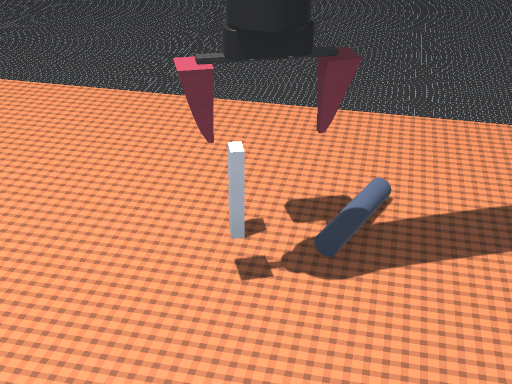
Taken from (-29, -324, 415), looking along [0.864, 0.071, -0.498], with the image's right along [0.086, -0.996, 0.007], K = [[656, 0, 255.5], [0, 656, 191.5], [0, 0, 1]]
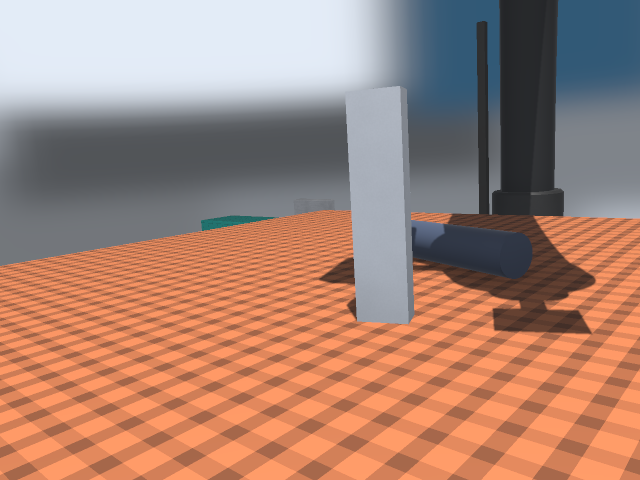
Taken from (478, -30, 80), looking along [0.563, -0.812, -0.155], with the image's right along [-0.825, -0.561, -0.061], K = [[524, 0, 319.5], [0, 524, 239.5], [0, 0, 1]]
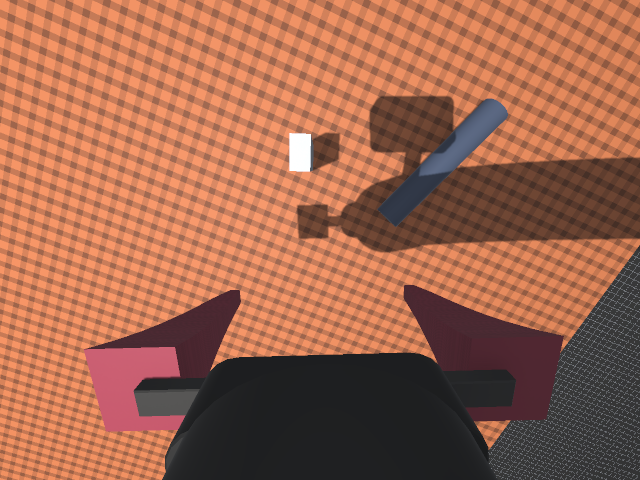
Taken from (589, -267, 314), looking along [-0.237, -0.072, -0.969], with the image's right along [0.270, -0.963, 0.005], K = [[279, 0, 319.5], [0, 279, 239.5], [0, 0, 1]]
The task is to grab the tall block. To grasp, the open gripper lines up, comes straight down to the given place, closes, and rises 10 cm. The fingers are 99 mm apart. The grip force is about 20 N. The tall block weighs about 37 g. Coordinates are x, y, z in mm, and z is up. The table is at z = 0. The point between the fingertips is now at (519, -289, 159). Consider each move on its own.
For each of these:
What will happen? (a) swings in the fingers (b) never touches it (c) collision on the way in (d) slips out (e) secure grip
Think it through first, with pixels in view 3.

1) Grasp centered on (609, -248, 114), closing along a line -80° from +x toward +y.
Open fingertips: (225, 123) and (371, 138)
Their height above the table: 114 mm
Way in: clear.
Between the pads: nothing. They close 5 mm short of it.
Answer: b

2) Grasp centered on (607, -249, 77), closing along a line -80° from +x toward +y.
Open fingertips: (241, 133) and (364, 145)
Their height above the table: 77 mm
Way in: clear.
The fingers overlap it by 32 mm from their tips.
Width at the pads: 15 mm
Once gripped, the pads press on it head-on.
Weight: about 37 g
Center of mass: (303, 156), 11 mm horizontally from the middle of where it's gripped
The pads can hold that.
Answer: e

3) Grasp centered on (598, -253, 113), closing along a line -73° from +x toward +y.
Open fingertips: (230, 152) and (374, 147)
Their height above the table: 113 mm
Way in: clear.
Between the pads: nothing. They close 4 mm short of it.
Answer: b
